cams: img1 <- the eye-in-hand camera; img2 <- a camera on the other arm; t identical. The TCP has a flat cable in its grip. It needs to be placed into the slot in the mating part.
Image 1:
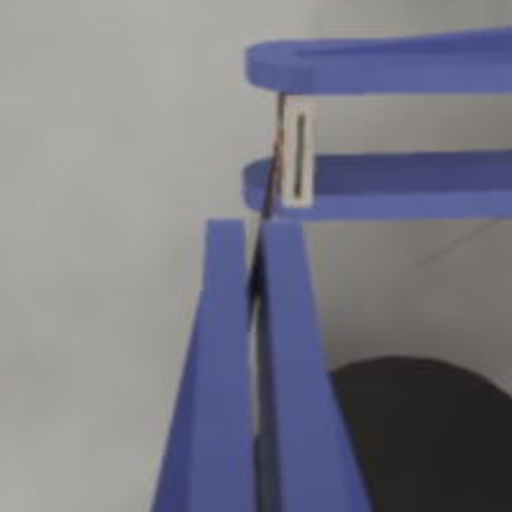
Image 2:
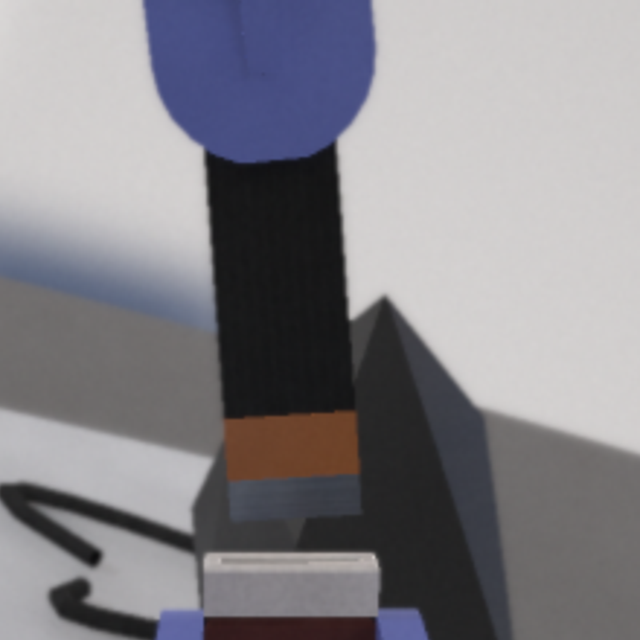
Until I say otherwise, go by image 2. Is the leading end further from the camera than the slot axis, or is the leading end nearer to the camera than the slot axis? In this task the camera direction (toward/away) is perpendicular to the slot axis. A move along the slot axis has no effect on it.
further
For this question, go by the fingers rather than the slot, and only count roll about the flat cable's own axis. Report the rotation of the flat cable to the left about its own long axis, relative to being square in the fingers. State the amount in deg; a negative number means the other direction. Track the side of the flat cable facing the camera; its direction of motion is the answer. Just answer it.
3
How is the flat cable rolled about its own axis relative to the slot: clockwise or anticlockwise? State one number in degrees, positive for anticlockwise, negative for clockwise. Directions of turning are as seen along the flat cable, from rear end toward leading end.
-4
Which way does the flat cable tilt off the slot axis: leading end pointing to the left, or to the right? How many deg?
right, 4°
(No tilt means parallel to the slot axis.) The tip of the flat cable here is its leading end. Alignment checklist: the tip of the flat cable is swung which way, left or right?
right
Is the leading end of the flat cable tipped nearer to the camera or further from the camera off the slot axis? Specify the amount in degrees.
nearer, 7°
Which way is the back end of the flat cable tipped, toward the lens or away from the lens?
Away from the lens
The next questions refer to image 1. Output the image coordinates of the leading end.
(277, 158)
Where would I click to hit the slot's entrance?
(299, 156)
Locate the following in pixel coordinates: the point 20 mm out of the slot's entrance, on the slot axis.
(310, 204)
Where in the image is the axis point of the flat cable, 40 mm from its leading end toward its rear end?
(252, 292)
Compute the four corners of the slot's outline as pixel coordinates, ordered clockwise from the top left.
(297, 114), (304, 114), (301, 197), (294, 197)
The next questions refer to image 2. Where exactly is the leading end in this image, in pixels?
(296, 517)
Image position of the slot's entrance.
(290, 559)
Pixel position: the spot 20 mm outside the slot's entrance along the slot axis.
(293, 350)
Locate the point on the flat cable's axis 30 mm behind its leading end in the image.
(274, 205)
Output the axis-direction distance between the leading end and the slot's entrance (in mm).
3.0 mm
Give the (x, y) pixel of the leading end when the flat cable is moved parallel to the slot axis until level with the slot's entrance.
(295, 547)
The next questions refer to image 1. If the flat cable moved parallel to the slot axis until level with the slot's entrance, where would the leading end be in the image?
(276, 152)
